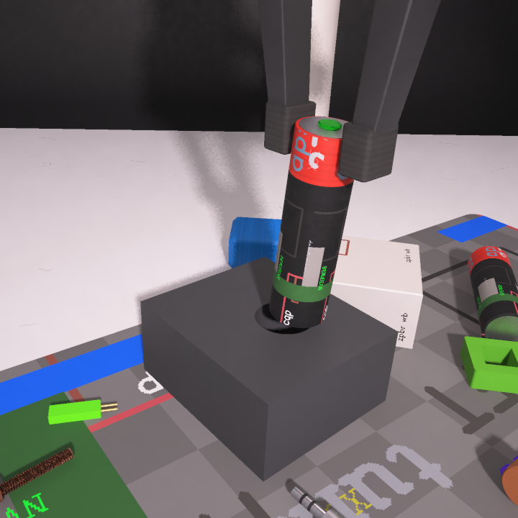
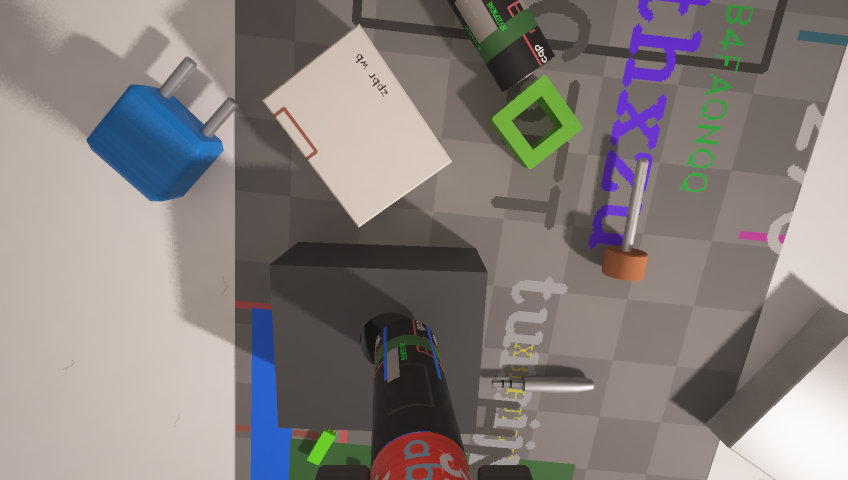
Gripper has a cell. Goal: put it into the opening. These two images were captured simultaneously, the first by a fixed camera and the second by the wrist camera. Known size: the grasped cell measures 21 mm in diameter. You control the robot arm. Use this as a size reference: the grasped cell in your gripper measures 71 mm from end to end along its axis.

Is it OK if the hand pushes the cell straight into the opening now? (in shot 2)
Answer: No. Swing the cell's rear end 6° left, pivoting on its leading end. Shift the cell 5.3 mm left and 1.5 mm away from the camera. Then slide it straight in.
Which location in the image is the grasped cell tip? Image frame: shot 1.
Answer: (297, 310)
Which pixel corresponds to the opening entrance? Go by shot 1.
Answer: (284, 317)
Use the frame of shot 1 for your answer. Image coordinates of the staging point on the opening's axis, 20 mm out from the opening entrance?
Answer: (288, 270)
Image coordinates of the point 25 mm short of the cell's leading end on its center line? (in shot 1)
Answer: (307, 252)
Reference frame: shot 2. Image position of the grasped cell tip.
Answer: (405, 346)
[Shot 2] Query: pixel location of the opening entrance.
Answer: (391, 341)
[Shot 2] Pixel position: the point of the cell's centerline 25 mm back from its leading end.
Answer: (410, 390)
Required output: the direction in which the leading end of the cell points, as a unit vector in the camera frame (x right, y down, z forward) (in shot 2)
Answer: [-0.10, -0.24, 0.97]
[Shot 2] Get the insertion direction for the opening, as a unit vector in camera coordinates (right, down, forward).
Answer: [0.00, -0.23, 0.97]
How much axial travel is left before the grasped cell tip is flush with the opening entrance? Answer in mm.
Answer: 5.2 mm
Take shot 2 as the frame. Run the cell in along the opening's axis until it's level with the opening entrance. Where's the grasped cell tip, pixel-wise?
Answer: (406, 339)
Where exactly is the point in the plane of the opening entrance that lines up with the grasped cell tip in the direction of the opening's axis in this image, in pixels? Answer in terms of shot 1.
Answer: (296, 322)
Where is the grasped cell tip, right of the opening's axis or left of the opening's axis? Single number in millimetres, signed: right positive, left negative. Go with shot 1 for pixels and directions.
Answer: 4.6
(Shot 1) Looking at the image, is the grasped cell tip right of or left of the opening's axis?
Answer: right
